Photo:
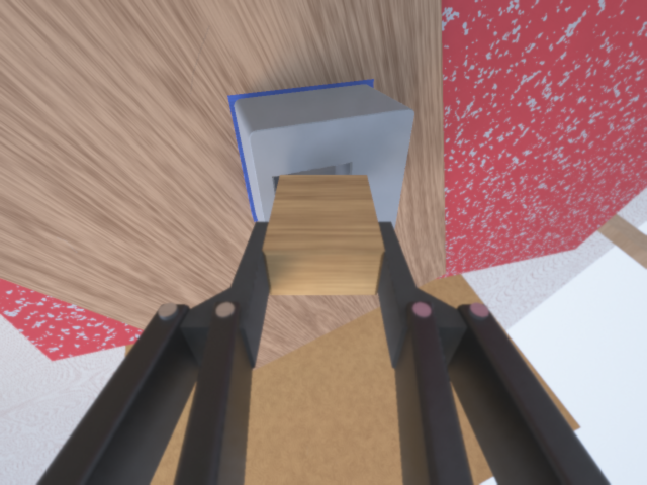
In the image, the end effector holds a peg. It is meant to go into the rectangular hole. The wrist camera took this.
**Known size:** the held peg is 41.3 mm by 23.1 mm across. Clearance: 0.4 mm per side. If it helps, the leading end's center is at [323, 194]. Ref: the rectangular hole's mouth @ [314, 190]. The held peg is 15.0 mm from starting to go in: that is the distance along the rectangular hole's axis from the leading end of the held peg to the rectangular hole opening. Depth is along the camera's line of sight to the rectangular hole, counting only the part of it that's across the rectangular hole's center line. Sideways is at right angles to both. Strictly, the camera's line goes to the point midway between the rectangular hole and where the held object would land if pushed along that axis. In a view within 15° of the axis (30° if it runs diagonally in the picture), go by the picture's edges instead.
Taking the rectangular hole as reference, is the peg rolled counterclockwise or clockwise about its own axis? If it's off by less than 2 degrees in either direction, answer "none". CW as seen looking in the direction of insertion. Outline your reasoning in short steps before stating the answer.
Across its leading end, its midline runs from [284, 194] to [362, 194]
Matched to the rectangular hole, that would run from [284, 195] to [362, 193]
So it's rolled about 1° clockwise
Answer: none

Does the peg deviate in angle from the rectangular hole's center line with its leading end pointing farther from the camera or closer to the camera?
farther

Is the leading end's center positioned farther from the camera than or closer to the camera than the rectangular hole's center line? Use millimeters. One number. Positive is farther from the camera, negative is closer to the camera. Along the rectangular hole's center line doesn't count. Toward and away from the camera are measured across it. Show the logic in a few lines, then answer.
Leading end at [323, 194], rectangular hole at [314, 190]
Gap along the axis ≈ 15.0 mm
Pushed straight in, it lands at [314, 180]
Its miss has a component of 8.1 px closer to the camera
Scale that way ≈ 1.55 px/mm
Offset = 8.1 / 1.55 = 5.2 mm
Answer: -5.2

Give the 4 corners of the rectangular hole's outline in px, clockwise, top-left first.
[274, 177], [350, 163], [349, 200], [279, 216]

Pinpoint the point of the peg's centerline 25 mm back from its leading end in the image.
[323, 224]

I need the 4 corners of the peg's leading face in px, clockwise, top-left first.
[282, 175], [364, 175], [360, 211], [286, 211]

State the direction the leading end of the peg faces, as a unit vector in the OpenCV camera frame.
[0.00, -0.64, 0.77]
